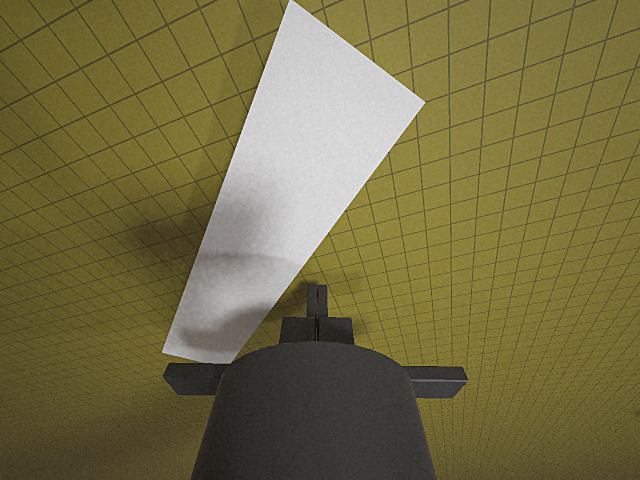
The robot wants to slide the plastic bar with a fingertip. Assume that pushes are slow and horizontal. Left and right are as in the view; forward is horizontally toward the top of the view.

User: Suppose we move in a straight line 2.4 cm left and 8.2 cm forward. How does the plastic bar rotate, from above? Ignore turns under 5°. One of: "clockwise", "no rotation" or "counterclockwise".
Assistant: counterclockwise

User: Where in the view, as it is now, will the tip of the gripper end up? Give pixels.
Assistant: (251, 149)

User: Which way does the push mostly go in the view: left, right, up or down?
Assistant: up

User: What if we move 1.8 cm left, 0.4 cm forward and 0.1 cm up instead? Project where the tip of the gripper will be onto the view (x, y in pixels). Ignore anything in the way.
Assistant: (286, 287)

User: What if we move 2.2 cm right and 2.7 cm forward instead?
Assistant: (360, 257)

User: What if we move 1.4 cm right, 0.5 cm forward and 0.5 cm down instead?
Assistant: (341, 279)
